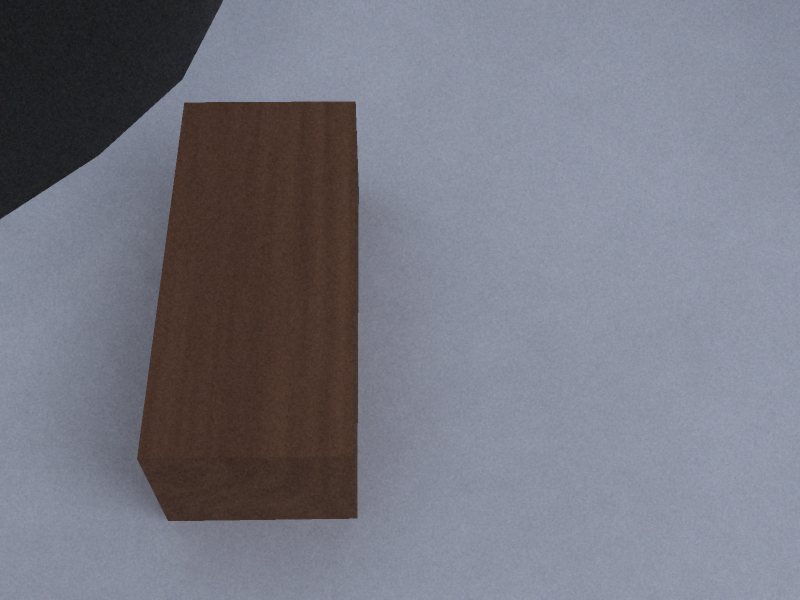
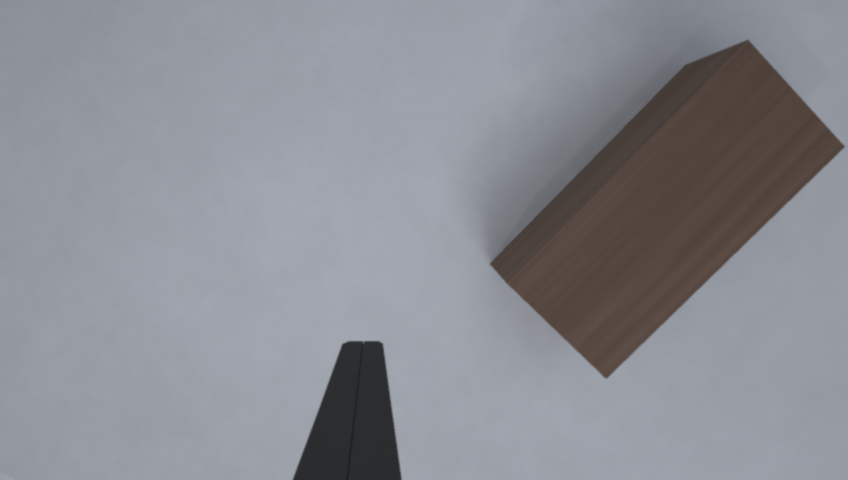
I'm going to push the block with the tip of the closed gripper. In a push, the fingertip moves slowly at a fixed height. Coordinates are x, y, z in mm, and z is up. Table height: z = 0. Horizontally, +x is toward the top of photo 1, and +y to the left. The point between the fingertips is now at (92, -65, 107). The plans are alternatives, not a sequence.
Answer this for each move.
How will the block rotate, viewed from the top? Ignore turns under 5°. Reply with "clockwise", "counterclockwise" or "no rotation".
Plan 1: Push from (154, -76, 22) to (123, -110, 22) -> counterclockwise
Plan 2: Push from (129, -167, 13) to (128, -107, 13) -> clockwise
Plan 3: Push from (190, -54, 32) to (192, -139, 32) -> clockwise
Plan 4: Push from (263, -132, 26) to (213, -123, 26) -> no rotation
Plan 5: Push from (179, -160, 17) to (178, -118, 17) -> no rotation
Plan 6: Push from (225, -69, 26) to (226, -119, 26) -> clockwise
